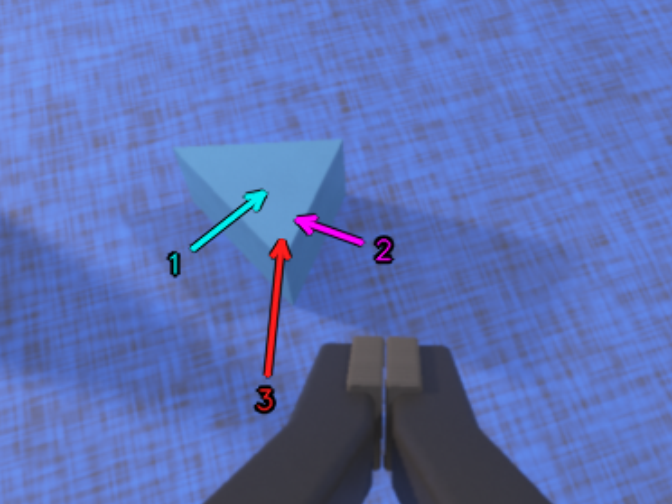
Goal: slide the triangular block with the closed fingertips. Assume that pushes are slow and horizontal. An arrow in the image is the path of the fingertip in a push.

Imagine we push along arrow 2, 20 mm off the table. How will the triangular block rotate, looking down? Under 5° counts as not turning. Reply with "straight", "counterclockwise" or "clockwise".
straight
